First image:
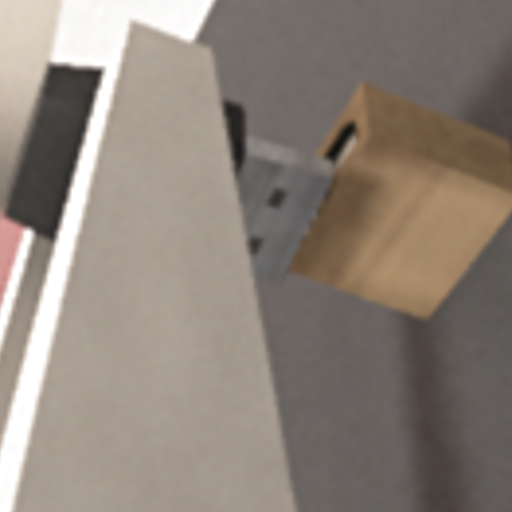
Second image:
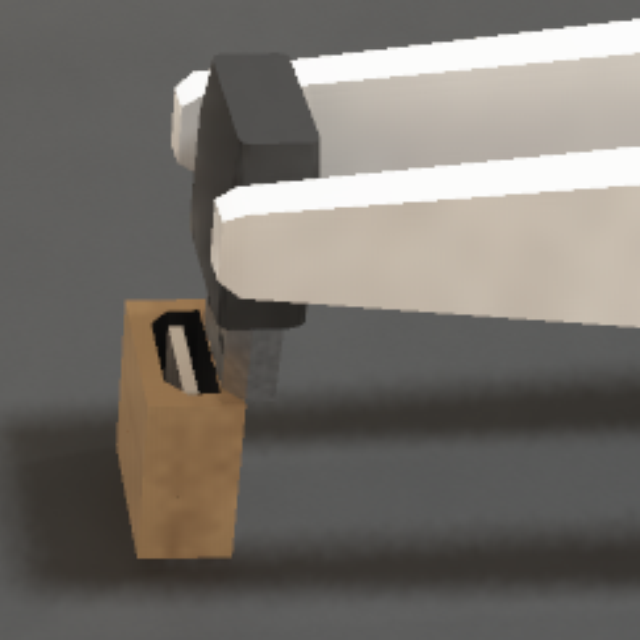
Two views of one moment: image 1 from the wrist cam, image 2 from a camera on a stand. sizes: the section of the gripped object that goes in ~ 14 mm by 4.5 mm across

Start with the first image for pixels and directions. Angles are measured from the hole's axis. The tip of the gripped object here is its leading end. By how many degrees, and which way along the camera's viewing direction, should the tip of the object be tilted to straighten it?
3° away from the camera
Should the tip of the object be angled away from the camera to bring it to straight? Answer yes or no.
yes
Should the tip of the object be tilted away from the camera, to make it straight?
Yes
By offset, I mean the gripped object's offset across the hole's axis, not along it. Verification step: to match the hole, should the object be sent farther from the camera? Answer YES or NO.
YES
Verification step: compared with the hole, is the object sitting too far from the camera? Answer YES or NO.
NO
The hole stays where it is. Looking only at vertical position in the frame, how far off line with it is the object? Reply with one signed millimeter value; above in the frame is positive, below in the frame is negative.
-4.4 mm
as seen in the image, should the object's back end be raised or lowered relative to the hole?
it should be raised.
